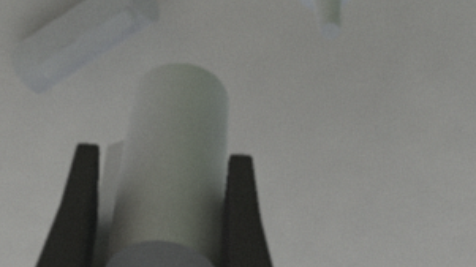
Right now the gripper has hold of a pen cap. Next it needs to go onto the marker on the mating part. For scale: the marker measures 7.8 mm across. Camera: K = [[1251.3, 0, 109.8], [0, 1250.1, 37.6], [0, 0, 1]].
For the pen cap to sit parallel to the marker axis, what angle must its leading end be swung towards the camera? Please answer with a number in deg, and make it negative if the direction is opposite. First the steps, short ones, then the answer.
If it were straight, the pen cap would be seen about 37° from end-on
It's seen about 36° from end-on
Its rear end leans 37 - 36 = 1° towards the camera, so its leading end points away from the camera
=> 1
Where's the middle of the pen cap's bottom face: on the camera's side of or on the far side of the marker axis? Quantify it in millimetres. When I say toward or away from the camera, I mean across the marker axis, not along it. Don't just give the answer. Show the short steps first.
Leading end at x=180, y=101, marker at x=330, y=31
Gap along the axis ≈ 2.5 mm
Pushed straight on, it lands at x=181, y=89
Its miss has a component of 54.2 px away from the camera
Scale that way ≈ 6.92 px/mm
Offset = 54.2 / 6.92 = 7.8 mm
=> Far side, 7.8 mm
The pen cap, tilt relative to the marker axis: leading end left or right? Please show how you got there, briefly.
Leading end at x=180, y=101
20 mm back along its center line: x=169, y=211
If it were straight, that would be at x=174, y=214
The difference has a component of 5.3 px left
At about 9.43 px/mm, that's 5.3 / 9.43 = 0.6 mm
Its rear end leans asin(0.6 / 20) = 2° that way, so its leading end points right
=> Right
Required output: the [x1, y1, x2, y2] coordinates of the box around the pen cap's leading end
[131, 61, 229, 140]
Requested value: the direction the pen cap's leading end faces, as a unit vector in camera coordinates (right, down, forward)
[0.11, -0.54, 0.83]
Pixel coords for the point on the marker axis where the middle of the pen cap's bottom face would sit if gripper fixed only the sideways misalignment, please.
x=332, y=43
